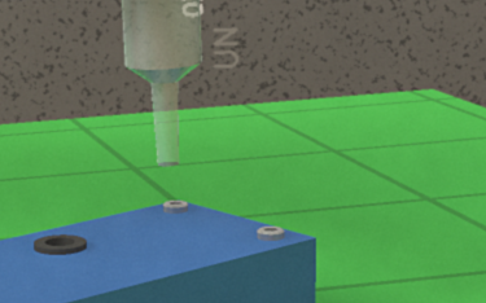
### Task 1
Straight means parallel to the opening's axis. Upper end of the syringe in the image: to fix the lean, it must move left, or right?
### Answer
right
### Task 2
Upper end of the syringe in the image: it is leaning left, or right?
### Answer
left
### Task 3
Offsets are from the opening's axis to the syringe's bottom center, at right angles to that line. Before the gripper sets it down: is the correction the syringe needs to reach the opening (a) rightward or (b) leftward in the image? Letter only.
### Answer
b
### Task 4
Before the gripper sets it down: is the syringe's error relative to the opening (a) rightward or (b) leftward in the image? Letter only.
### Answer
a
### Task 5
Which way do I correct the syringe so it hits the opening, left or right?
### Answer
left
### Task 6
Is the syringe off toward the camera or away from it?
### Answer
toward
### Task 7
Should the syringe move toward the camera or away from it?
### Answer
away
